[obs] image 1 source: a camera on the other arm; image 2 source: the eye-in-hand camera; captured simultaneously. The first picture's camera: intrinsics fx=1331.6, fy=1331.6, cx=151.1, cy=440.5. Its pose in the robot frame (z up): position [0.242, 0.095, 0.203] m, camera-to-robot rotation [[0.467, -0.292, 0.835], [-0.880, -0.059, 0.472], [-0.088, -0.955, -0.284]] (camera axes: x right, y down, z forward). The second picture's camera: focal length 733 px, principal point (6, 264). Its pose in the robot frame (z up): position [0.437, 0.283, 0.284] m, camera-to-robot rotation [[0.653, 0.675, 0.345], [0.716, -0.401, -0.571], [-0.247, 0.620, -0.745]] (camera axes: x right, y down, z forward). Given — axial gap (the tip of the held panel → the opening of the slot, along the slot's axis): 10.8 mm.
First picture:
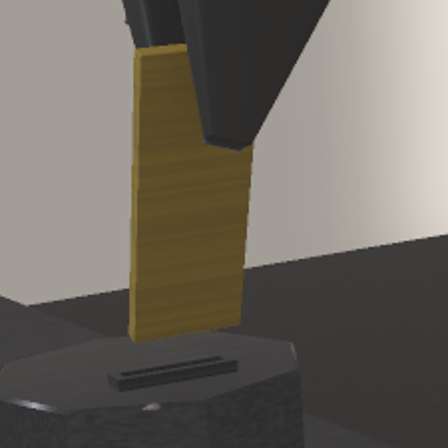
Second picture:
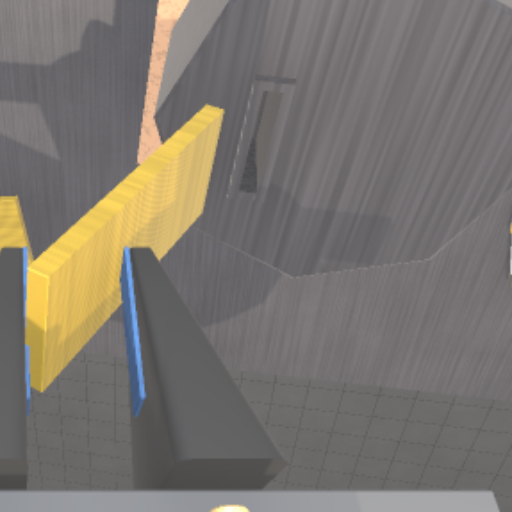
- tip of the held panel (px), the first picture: (184, 330)
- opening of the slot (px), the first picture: (172, 366)
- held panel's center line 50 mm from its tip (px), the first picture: (194, 122)
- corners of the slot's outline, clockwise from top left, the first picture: (118, 373), (219, 356), (226, 359), (123, 376)
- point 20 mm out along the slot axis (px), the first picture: (165, 282)
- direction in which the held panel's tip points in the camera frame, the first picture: [-0.03, 0.80, 0.60]
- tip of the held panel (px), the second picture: (204, 160)
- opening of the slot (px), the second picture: (259, 144)
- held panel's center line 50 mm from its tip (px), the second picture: (86, 281)
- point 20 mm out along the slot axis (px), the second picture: (260, 193)
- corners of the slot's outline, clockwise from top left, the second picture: (263, 90), (283, 92), (256, 193), (238, 191)
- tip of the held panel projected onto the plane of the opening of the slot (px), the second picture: (206, 136)
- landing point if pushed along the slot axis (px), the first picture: (188, 376)
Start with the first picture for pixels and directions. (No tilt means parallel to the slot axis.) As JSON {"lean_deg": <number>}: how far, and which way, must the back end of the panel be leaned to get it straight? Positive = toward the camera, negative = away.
{"lean_deg": -20.4}
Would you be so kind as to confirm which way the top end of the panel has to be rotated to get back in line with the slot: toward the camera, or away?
Away
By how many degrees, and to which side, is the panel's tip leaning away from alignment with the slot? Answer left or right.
6.3 degrees, left
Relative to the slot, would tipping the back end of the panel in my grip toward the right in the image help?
No
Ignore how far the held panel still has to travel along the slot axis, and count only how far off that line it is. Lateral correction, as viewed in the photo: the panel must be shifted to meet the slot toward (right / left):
Left
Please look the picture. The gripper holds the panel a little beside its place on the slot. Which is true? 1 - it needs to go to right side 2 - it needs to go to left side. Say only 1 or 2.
2
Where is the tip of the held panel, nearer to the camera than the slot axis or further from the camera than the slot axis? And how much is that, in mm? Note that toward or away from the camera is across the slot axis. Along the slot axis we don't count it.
nearer, 11.2 mm
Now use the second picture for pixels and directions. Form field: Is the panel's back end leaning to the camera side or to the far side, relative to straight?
The back end leans 4.5° to the camera side.
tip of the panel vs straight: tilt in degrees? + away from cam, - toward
+4.5°
